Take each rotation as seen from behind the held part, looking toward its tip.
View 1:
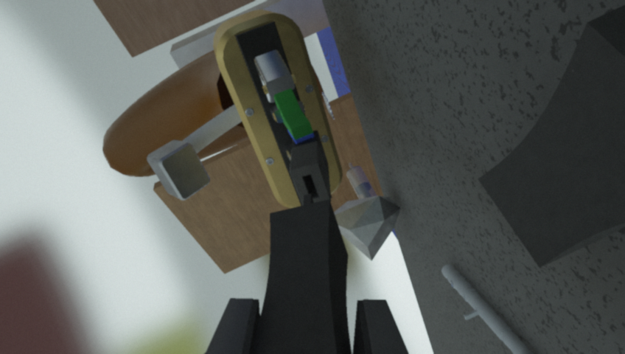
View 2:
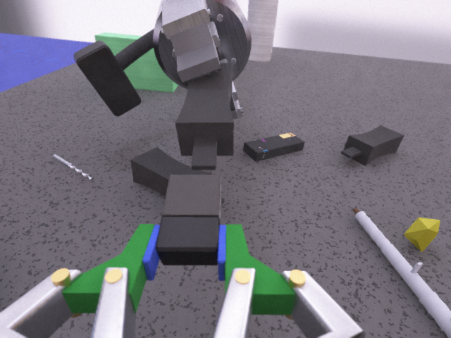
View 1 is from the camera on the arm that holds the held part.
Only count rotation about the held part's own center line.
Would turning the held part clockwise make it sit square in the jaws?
Yes
